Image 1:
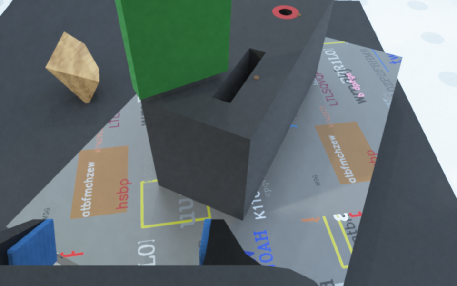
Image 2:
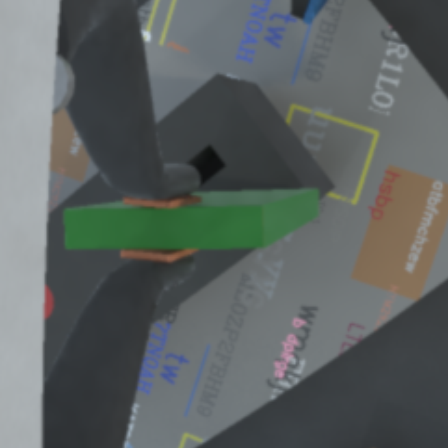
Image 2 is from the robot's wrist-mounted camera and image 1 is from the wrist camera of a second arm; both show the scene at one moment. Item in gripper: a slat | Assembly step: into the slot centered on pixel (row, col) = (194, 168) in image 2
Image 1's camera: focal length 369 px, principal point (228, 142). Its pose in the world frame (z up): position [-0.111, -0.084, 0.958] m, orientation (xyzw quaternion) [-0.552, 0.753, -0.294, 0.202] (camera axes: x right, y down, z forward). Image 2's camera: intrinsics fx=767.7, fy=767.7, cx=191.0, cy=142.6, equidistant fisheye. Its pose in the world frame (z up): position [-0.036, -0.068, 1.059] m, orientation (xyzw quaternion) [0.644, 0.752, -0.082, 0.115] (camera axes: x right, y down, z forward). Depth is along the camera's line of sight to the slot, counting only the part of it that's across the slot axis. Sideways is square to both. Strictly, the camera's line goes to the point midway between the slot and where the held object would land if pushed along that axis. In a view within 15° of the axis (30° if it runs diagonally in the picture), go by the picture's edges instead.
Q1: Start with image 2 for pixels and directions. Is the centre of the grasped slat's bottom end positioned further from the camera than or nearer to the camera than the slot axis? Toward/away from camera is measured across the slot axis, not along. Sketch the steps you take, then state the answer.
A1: Image 2: leading end at (251, 204), slot at (168, 194)
Image 1: leading end at (181, 79), slot at (240, 73)
Let g be the gap along the axis, d the offset away from image 2's camera, and s the offset downward in image 2
s ≈ 9.5 mm
In image 2 it looks -18.6 mm out along the axis: 0.32 g + 0.94 d - 0.07 s = -18.6
In image 1 it looks -3.1 mm out along the axis: 0.79 g + 0.47 d + 0.38 s = -3.1
Solving: g = 3.6 mm, d = -20.3 mm
=> Nearer
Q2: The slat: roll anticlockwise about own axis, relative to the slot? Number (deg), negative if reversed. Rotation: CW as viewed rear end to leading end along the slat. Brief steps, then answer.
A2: Across its leading end, its midline runs from (251, 190) to (252, 217)
Matched to the slot, that would run from (243, 193) to (259, 214)
So it's rolled about 35° clockwise
=> -35
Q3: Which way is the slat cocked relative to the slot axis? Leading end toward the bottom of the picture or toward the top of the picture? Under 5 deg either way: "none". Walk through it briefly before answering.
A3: Leading end at (251, 204)
50 mm back along its center line: (194, 219)
If it were straight, that would be at (195, 232)
The difference has a component of 12.6 px toward the top of the picture
At about 5.58 px/mm, that's 12.6 / 5.58 = 2.3 mm
Its rear end leans asin(2.3 / 50) = 3° that way, so its leading end points toward the bottom of the picture
=> none
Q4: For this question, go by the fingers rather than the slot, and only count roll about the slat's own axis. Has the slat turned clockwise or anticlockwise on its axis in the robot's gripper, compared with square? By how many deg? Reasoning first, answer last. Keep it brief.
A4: Across its leading end, its midline runs from (251, 190) to (252, 217)
Square in the fingers, that would run from (252, 190) to (250, 217)
So it's rolled about 5° anticlockwise
=> Anticlockwise, 5 deg
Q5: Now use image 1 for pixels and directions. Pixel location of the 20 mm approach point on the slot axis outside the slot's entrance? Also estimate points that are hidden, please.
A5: (243, 24)
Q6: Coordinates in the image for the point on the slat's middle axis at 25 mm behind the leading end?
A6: (177, 13)
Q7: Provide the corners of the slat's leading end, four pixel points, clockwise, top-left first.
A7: (133, 88), (219, 60), (227, 71), (140, 100)
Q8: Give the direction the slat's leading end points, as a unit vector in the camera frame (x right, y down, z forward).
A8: [-0.04, 0.63, 0.77]
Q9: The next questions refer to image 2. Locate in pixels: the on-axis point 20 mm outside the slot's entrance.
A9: (141, 202)
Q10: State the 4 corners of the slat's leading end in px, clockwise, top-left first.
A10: (186, 192), (318, 188), (319, 215), (187, 218)
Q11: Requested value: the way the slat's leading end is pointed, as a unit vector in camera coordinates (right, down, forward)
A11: [0.28, 0.02, 0.96]
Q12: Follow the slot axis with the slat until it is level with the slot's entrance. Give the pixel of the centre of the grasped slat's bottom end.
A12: (254, 202)
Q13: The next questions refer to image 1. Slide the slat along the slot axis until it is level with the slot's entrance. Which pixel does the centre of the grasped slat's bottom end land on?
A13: (182, 87)
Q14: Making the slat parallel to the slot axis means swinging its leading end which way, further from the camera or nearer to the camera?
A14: Nearer
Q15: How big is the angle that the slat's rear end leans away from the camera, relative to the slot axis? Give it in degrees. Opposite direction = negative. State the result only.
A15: -2
